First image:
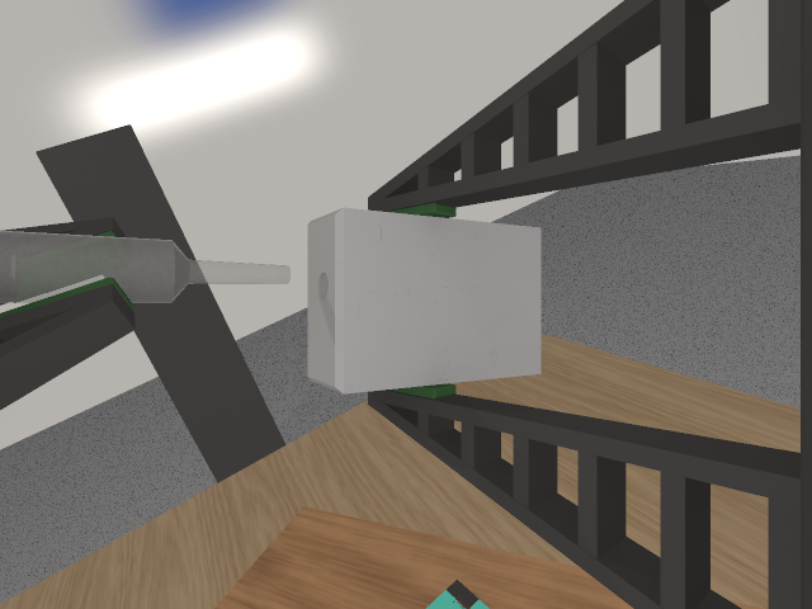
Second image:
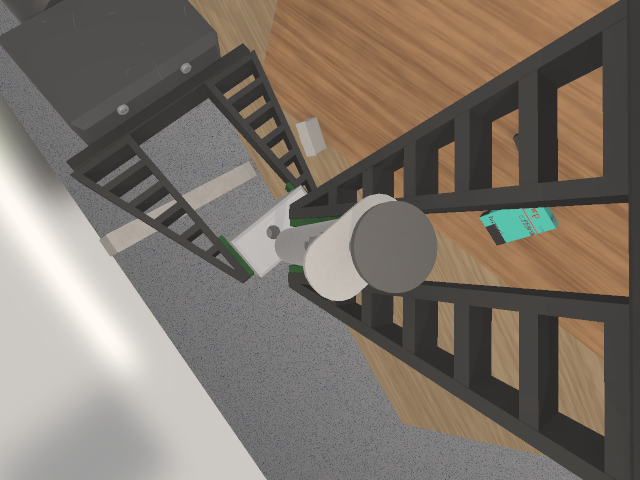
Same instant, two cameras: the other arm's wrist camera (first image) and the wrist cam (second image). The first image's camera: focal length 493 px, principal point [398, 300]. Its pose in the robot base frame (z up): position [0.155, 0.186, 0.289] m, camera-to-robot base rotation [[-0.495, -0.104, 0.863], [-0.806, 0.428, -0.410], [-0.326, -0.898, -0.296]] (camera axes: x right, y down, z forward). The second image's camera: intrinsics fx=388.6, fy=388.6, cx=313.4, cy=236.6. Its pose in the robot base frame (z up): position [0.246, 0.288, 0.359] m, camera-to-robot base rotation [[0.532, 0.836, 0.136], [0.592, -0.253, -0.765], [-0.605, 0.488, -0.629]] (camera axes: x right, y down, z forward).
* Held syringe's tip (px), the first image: [288, 274]
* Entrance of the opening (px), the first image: [323, 285]
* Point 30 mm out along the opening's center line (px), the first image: [173, 283]
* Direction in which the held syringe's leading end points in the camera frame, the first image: [0.87, 0.00, 0.50]
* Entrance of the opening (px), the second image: [273, 232]
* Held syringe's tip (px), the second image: [279, 245]
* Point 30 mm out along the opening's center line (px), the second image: [288, 229]
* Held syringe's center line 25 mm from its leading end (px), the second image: [293, 245]
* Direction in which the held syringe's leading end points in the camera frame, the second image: [-0.27, 0.02, 0.96]
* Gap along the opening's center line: 6 mm
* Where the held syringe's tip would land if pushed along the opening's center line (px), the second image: [276, 245]
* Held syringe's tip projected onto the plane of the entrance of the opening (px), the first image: [315, 275]
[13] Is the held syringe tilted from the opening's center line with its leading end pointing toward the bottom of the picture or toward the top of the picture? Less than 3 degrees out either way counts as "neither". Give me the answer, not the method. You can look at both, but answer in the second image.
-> neither
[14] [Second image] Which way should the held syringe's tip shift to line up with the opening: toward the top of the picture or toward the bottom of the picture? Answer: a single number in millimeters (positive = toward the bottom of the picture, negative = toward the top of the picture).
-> -6
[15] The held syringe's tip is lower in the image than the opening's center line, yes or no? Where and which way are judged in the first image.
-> No
